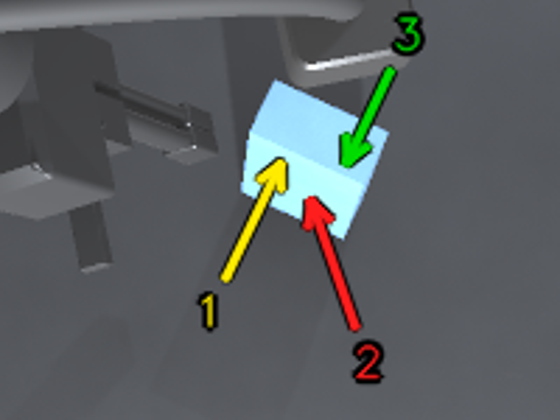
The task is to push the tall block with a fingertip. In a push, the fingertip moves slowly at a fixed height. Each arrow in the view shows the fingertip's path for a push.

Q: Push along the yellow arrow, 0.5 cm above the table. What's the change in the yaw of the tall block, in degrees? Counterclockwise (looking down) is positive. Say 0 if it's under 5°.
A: -47
